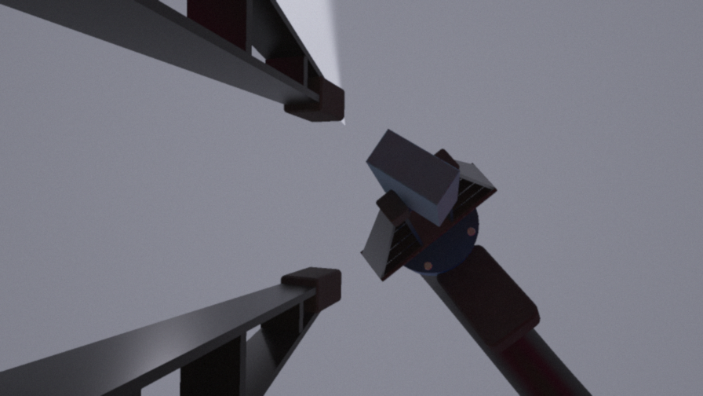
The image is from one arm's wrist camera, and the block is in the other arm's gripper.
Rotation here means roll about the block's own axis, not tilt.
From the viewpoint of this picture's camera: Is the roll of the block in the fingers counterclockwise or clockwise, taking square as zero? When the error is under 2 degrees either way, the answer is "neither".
Counterclockwise
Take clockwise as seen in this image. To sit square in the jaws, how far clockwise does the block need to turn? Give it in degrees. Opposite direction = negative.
+18
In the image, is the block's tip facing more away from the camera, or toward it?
Toward
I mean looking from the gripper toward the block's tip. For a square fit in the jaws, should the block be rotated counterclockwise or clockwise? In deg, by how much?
Counterclockwise, 18 degrees
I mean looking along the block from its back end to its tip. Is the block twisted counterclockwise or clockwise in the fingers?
Clockwise
